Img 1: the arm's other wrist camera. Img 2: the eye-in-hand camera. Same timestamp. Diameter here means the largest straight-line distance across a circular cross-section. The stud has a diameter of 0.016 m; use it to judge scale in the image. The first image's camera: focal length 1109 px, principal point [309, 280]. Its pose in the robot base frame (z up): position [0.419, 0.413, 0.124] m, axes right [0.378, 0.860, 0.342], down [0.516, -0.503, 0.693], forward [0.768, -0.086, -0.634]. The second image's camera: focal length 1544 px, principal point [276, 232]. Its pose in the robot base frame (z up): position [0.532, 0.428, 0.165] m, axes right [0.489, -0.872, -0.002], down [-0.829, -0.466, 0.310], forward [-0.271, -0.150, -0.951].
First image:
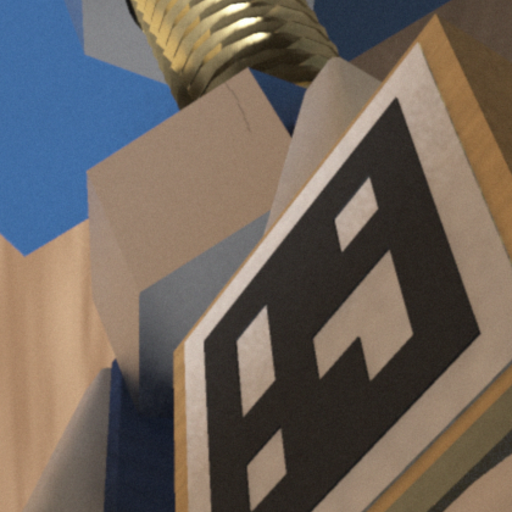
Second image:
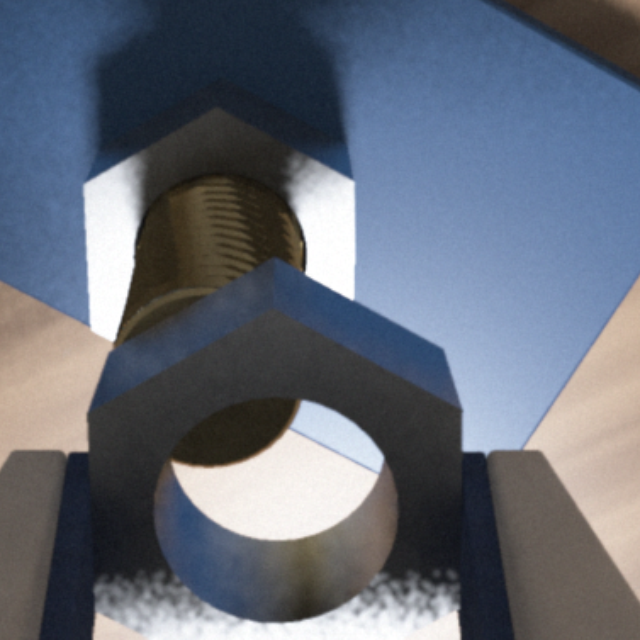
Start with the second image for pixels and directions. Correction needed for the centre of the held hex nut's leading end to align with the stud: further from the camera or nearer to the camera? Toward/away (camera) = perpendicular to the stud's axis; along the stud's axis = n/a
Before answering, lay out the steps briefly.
The second image: leading end at [277, 439], stud at [206, 381]
The first image: leading end at [233, 205], stud at [300, 159]
Let g be the gap along the axis, d the offset away from the second image's camera, and s the offset to the right in the second image
s ≈ 5.7 mm
In the second image it looks 3.9 mm out along the axis: 0.4 g + 0.91 d - 0.05 s = 3.9
In the first image it looks 0.7 mm out along the axis: 0.71 g - 0.62 d + 0.34 s = 0.7
Solving: g = 1.6 mm, d = 3.9 mm
Final answer: Nearer

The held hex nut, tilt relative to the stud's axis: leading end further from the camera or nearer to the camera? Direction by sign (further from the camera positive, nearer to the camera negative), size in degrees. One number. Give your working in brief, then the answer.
Leading end at [277, 439]
10 mm back along its center line: [276, 491]
If it were straight, that would be at [276, 500]
The difference has a component of 8.8 px nearer to the camera
At about 12.55 px/mm, that's 8.8 / 12.55 = 0.7 mm
Its back end leans asin(0.7 / 10) = 4° that way, so its leading end points further from the camera
Final answer: +4

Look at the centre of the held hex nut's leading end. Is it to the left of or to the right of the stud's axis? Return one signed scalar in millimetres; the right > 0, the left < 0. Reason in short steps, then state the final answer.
Leading end at [277, 439], stud at [206, 381]
Gap along the axis ≈ 1.6 mm
Pushed straight on, it lands at [277, 431]
Its miss has a component of 73.3 px to the right
Scale that way ≈ 12.77 px/mm
Offset = 73.3 / 12.77 = 5.7 mm
Final answer: +5.7

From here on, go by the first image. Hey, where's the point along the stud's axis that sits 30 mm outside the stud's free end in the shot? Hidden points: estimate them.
[443, 426]

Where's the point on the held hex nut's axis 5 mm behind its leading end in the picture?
[255, 244]

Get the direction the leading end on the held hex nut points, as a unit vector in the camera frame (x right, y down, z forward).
[-0.40, -0.70, 0.59]

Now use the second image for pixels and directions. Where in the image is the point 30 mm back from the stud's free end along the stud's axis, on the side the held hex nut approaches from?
[183, 584]

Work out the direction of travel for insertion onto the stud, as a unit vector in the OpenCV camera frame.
[0.00, -0.31, 0.95]

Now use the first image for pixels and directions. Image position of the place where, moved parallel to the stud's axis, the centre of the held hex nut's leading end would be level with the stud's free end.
[228, 193]

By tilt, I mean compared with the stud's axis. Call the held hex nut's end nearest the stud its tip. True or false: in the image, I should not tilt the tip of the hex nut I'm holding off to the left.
True
